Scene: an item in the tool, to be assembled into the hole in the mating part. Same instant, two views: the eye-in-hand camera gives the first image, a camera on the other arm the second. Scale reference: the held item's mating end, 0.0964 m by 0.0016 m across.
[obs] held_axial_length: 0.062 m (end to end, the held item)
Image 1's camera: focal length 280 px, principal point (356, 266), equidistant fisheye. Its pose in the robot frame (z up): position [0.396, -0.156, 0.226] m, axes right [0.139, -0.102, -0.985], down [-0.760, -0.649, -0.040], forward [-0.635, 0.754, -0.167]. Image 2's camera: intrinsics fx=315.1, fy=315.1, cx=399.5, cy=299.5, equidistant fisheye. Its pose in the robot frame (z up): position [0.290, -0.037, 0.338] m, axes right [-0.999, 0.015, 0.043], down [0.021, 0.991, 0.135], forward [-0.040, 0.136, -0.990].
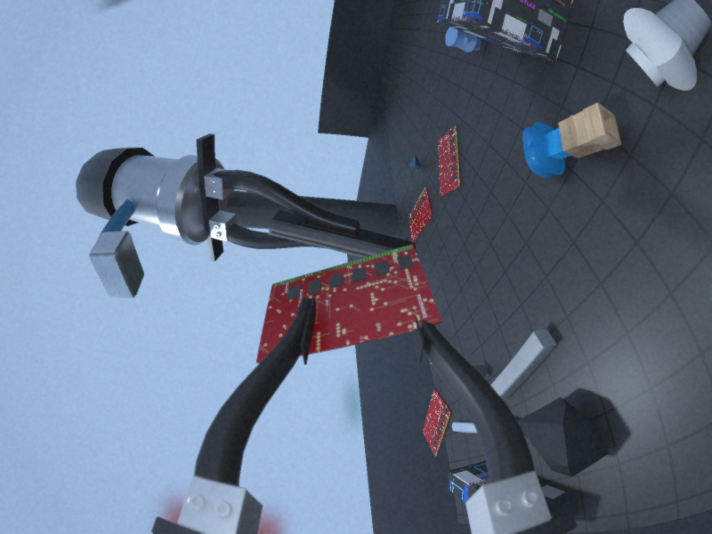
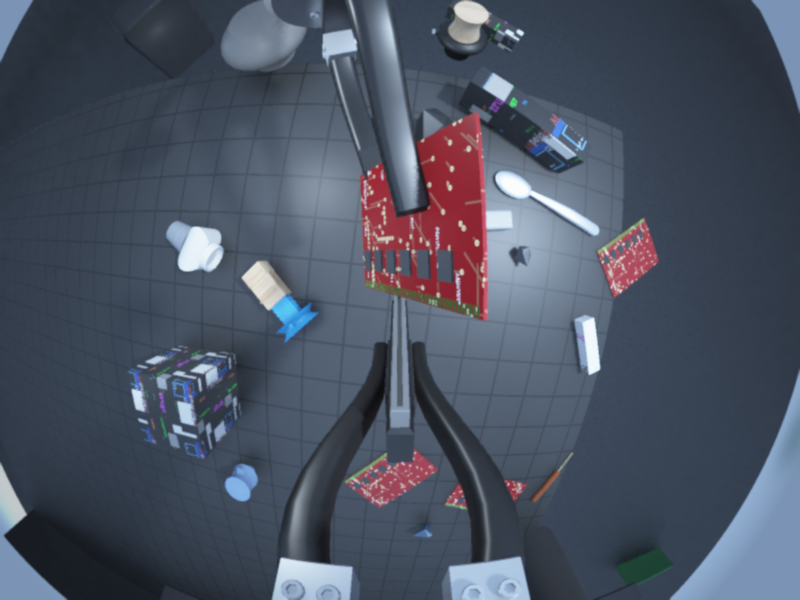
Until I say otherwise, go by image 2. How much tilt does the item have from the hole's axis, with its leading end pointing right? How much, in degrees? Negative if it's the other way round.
2
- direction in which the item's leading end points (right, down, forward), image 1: [-0.07, -0.62, 0.78]
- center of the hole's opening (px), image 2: (399, 329)
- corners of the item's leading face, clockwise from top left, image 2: (366, 287), (369, 287), (481, 318), (478, 319)
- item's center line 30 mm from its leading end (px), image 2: (404, 227)
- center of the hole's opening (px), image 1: (338, 248)
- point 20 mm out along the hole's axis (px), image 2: (399, 286)
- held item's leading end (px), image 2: (407, 298)
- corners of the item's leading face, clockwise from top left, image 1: (275, 282), (408, 245), (409, 247), (276, 284)
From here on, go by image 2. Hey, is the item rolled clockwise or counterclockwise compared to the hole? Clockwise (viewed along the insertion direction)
counterclockwise
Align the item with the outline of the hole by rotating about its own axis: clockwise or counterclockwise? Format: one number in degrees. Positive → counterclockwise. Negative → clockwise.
-27
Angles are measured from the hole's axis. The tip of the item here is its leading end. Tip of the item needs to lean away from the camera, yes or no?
Yes
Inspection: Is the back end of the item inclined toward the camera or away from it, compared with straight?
The back end is inclined 13° away from the camera.
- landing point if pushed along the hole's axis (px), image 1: (343, 253)
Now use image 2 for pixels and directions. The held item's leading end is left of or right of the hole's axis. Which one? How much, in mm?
right, 3.5 mm
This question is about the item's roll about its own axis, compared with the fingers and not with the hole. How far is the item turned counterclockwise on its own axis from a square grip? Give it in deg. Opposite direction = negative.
15
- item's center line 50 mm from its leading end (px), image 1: (341, 326)
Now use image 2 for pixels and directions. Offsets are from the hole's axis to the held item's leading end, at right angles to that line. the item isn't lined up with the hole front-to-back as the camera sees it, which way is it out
back, away from the camera
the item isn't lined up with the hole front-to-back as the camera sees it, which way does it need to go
forward, toward the camera
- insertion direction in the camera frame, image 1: [0.16, -0.62, 0.77]
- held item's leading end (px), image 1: (339, 265)
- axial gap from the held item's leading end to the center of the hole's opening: 12.9 mm
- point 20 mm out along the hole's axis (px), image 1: (331, 266)
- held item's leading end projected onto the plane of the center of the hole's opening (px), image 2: (407, 325)
